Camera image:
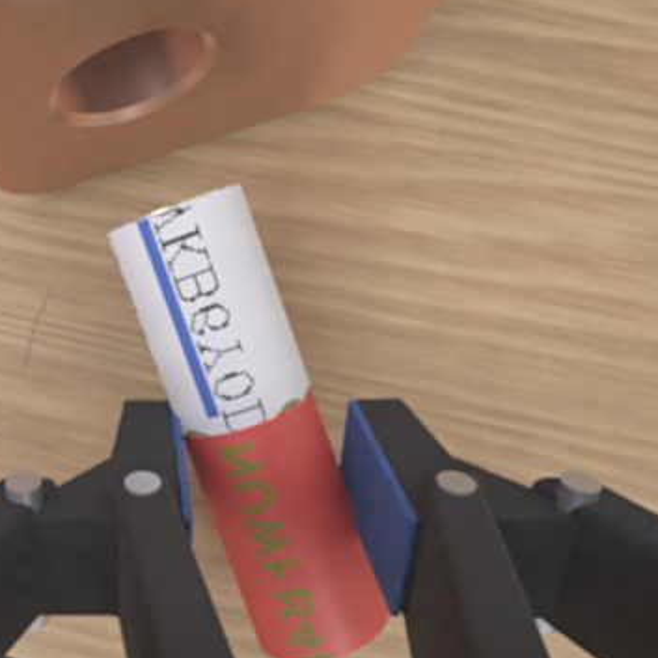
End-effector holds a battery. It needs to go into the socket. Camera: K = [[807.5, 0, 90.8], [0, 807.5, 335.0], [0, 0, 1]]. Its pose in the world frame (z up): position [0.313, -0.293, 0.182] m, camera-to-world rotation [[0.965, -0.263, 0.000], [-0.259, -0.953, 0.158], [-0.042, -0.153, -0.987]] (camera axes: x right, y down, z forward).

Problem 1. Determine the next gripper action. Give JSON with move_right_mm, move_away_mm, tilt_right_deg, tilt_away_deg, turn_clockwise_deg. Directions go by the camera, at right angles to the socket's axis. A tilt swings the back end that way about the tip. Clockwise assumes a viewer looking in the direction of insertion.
{"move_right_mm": 0.8, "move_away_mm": -4.4, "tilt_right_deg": 0, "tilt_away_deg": -15, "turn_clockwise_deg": 0}
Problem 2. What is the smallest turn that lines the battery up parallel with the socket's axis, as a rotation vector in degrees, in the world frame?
[-15, -1, -3]
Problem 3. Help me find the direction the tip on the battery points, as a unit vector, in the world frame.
[-0.09, 0.96, 0.25]
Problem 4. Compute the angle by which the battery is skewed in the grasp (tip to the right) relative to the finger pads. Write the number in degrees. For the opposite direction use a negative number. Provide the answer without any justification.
-19.9
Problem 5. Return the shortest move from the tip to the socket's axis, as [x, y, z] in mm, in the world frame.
[0.1, 0.0, 4.5]
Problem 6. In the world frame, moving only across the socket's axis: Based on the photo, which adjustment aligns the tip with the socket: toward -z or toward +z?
+z
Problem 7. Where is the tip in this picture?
(171, 206)
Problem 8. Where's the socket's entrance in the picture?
(133, 81)
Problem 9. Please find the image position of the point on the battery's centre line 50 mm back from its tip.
(281, 510)
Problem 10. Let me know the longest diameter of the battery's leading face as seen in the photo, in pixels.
141 px
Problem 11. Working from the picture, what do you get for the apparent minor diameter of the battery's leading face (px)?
3 px
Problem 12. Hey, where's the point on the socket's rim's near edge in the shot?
(121, 46)
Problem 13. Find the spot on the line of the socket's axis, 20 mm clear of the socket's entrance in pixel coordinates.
(177, 205)
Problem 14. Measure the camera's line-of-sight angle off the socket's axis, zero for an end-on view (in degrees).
65.4°
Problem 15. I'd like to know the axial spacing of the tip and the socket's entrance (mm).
19 mm
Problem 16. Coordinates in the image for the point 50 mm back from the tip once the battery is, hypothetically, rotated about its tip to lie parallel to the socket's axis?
(287, 532)
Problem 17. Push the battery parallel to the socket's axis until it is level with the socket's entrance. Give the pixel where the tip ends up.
(132, 95)
